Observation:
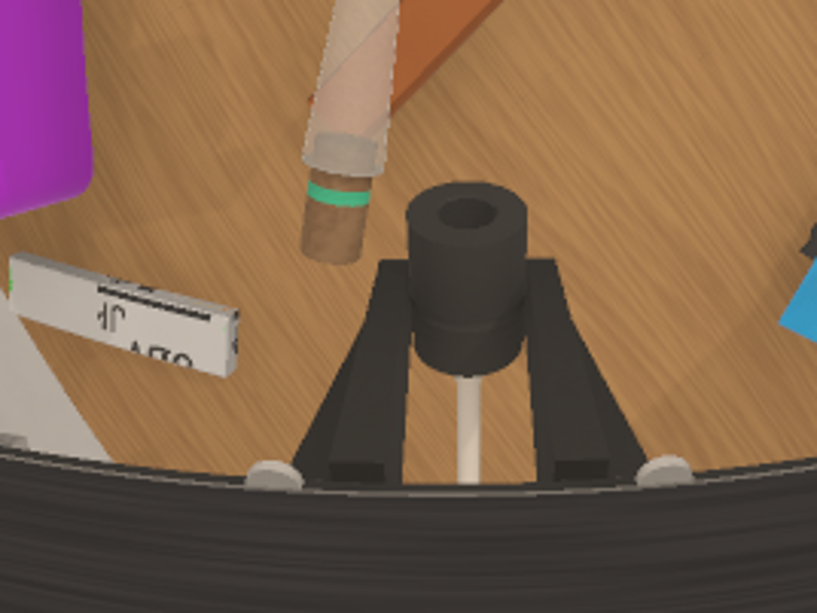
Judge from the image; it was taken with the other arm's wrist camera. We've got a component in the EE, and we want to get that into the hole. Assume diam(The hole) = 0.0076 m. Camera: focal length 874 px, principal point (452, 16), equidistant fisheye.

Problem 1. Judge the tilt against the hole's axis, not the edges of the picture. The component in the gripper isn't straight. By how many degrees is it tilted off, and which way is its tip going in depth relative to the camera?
16°, tip toward the camera
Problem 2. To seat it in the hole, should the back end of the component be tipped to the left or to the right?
left
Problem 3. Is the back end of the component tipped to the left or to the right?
right
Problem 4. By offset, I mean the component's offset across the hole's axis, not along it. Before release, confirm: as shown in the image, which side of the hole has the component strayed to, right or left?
Left
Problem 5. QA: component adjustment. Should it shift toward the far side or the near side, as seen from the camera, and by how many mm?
Far side, 9.9 mm
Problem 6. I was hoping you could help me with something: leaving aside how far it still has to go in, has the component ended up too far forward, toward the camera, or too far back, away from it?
forward
